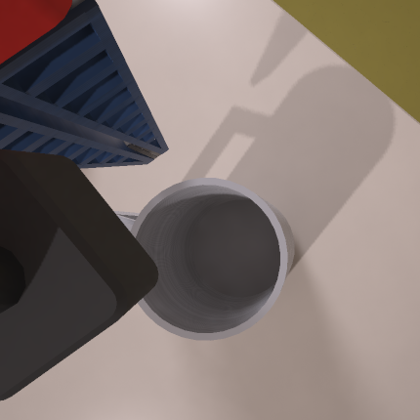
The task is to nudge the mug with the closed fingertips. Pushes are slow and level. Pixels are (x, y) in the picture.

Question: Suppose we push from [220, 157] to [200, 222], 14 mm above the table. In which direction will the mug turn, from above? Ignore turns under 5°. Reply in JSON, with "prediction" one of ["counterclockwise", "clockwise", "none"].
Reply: {"prediction": "counterclockwise"}
